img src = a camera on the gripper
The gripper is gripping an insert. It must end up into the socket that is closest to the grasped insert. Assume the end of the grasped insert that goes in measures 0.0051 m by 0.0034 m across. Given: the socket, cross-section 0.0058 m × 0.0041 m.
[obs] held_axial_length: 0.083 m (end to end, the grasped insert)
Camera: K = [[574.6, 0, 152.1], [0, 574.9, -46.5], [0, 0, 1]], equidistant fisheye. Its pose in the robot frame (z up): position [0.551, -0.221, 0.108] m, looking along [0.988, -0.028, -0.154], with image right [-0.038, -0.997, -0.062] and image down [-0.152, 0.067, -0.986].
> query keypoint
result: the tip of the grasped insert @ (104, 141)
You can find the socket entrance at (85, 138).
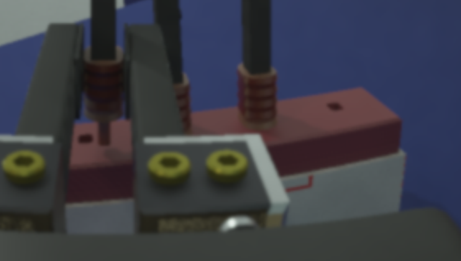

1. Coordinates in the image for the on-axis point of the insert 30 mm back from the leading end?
(103, 34)
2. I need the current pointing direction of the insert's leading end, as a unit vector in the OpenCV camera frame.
[-0.02, 0.97, 0.22]
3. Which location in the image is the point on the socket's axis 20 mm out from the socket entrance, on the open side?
(78, 71)
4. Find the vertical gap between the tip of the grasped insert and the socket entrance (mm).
2.5 mm
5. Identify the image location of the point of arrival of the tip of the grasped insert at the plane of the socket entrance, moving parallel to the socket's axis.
(105, 149)
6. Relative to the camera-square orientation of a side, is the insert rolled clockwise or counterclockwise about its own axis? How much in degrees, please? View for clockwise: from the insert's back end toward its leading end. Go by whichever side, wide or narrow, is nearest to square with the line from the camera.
Unclear from this view: probably between 18° clockwise and 21° counterclockwise. I'd look again from closer, or from another side.
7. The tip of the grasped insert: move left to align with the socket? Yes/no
Yes
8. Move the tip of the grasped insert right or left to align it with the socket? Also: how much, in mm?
Left, 4.9 mm
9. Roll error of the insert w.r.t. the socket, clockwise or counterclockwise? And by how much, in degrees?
Can't tell exactly from this view: probably between 12° clockwise and 28° counterclockwise. A closer look or another angle would help.
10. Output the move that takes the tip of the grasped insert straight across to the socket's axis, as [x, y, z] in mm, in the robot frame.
[6.9, 5.7, 0.0]
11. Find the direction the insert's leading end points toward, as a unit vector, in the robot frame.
[0.07, 0.08, -0.99]
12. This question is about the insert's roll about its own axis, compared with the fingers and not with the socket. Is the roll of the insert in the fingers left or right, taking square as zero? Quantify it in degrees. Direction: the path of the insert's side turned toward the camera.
Can't tell exactly from this view: probably between 6° left and 34° right. I'd look again from closer, or from another side.
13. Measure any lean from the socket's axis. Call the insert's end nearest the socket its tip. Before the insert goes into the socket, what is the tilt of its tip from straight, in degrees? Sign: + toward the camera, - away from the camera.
-5°
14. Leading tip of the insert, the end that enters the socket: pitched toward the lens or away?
Away
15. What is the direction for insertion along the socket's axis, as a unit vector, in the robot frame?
[0.00, 0.00, -1.00]
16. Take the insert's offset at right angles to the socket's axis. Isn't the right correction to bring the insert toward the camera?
No
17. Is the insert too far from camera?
No
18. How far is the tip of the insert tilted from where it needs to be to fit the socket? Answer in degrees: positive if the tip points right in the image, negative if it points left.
-4°
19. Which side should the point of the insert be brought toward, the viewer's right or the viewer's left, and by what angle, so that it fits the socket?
The viewer's right, 4°
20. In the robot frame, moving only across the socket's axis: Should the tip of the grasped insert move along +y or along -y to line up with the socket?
+y
